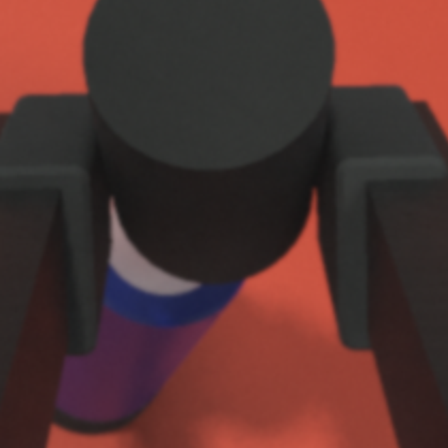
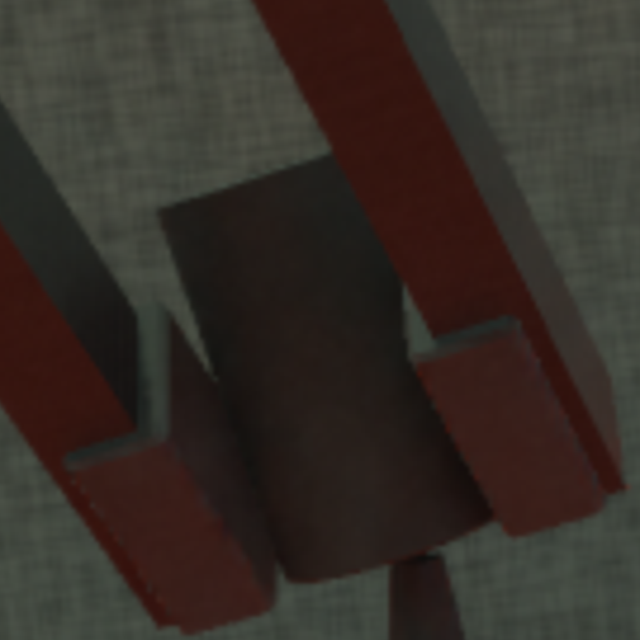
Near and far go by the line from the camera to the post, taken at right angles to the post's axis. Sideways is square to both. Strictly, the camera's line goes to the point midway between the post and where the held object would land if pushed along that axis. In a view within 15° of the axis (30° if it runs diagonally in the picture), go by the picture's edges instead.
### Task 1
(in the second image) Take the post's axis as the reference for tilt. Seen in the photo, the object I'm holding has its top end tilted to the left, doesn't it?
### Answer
Yes

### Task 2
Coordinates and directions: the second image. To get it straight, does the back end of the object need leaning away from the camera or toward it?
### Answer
Toward the camera

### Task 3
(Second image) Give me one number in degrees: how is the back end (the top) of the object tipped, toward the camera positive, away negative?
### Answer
-2°

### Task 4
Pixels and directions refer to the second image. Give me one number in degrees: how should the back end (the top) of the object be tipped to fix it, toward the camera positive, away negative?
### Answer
+2°

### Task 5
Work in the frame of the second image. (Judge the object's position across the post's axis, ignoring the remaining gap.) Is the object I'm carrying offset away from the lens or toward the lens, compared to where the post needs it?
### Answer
It's offset toward the lens.

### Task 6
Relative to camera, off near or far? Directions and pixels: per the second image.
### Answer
Near

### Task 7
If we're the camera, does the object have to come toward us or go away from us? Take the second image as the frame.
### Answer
away from us

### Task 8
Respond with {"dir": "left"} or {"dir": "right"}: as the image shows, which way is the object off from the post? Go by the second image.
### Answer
{"dir": "left"}

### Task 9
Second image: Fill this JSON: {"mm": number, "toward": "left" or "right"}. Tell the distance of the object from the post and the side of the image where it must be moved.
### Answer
{"mm": 1.2, "toward": "right"}
